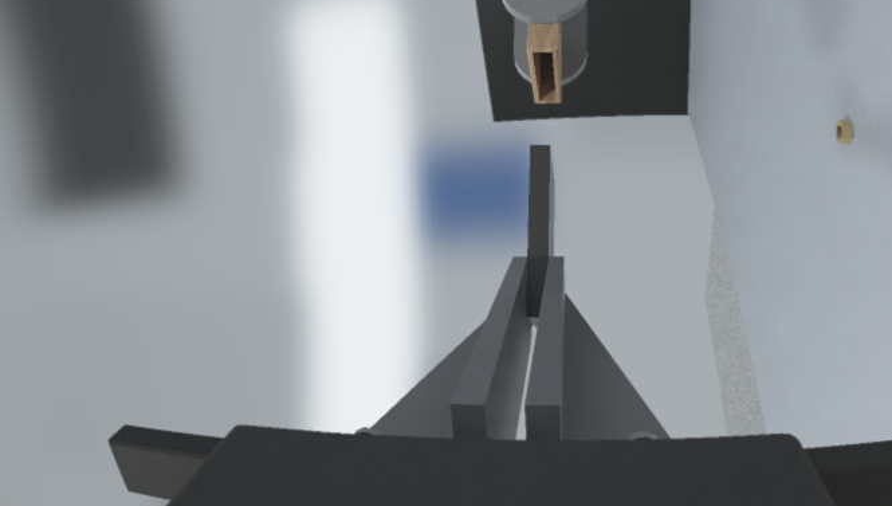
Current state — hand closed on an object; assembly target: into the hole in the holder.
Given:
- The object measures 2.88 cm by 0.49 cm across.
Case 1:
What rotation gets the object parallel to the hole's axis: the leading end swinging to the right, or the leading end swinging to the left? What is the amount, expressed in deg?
Left, 0.4°
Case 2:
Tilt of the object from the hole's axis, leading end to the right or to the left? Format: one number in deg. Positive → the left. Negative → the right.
-0.4
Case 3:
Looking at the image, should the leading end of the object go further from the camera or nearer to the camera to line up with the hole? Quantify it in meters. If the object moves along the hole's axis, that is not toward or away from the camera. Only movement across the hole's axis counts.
Further, 0.0001 m
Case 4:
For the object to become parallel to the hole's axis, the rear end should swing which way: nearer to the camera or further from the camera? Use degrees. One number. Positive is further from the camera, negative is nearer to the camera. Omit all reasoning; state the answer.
0.0
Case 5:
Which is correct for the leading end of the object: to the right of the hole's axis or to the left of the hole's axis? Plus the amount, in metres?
Left, 0.0001 m
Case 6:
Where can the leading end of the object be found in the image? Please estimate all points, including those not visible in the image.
[543, 165]
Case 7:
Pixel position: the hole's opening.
[545, 78]
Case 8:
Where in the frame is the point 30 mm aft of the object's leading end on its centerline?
[541, 275]
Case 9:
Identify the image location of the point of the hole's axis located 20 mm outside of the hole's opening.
[544, 142]
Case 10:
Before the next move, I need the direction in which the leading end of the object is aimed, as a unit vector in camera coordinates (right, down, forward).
[0.01, -0.99, 0.16]
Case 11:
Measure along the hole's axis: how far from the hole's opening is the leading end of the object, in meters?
0.0266 m
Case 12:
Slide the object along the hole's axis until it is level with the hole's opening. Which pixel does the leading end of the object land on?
[544, 78]
